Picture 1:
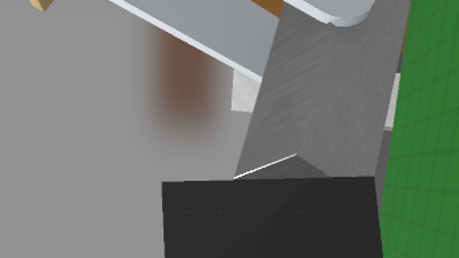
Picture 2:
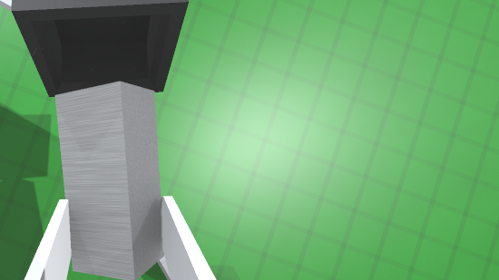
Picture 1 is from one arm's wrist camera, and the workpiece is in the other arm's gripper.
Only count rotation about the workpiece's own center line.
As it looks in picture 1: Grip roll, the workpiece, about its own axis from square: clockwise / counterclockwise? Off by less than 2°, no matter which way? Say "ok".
Clockwise
